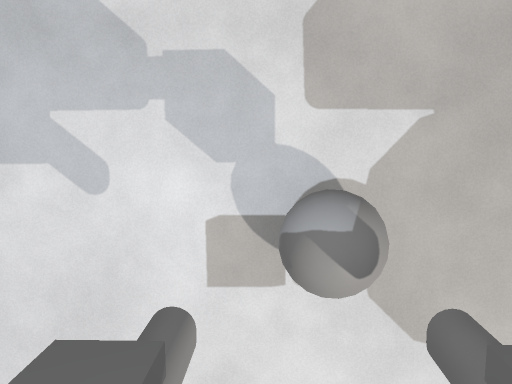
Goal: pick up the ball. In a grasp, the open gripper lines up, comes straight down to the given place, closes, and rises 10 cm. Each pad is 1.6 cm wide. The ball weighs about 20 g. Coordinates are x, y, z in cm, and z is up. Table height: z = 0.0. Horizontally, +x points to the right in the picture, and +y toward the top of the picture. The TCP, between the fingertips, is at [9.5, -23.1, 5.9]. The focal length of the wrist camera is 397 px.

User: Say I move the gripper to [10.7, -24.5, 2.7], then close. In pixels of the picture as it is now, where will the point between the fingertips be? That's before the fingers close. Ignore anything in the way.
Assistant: [333, 326]

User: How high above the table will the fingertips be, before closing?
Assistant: 2.7 cm

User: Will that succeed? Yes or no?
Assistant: No

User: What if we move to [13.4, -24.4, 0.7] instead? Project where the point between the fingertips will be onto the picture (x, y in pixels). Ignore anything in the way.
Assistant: [392, 302]

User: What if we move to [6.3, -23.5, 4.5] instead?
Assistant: [205, 319]

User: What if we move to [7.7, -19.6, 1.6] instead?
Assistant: [252, 189]
